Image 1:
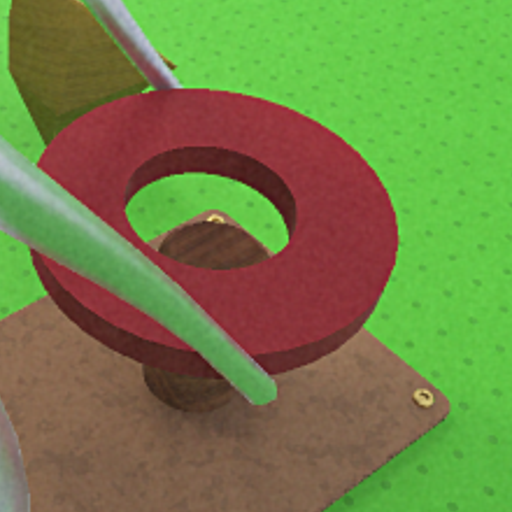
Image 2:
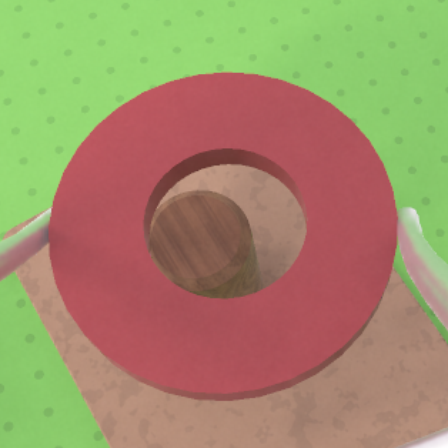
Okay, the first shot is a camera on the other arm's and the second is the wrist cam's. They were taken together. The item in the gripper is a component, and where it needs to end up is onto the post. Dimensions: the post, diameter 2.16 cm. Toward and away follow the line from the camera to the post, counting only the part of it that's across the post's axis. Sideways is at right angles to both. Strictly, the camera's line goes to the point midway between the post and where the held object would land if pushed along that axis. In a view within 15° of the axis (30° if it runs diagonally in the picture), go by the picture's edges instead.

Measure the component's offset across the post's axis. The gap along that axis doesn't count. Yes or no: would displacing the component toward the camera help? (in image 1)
No
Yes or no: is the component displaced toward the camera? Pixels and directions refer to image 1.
Yes
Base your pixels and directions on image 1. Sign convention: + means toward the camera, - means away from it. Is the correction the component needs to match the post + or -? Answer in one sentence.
The correction is -.
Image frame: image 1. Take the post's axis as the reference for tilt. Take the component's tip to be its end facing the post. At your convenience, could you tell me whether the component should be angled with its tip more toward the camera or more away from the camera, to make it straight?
Toward
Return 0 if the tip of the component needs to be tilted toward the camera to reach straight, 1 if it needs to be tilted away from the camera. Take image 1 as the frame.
0
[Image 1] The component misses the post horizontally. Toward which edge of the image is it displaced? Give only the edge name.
left
